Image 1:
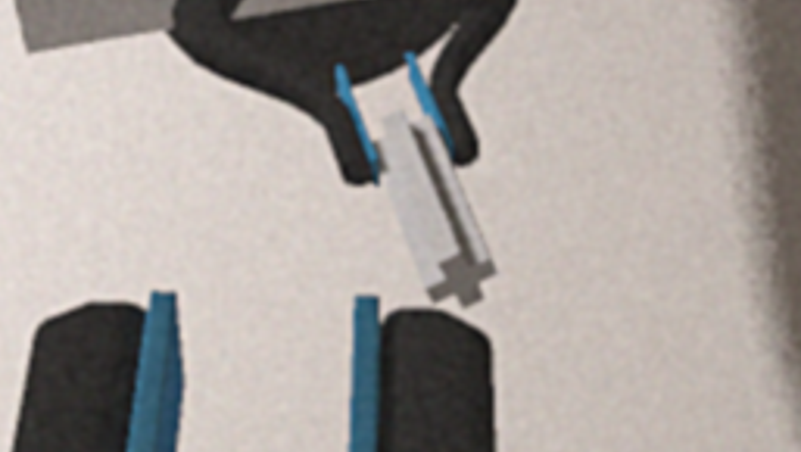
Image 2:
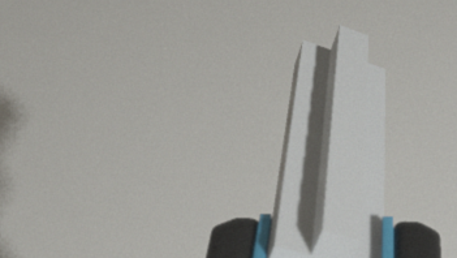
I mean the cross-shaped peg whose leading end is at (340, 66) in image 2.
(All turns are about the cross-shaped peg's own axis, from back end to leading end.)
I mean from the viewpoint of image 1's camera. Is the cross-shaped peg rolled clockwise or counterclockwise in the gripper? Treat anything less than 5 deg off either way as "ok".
Counterclockwise
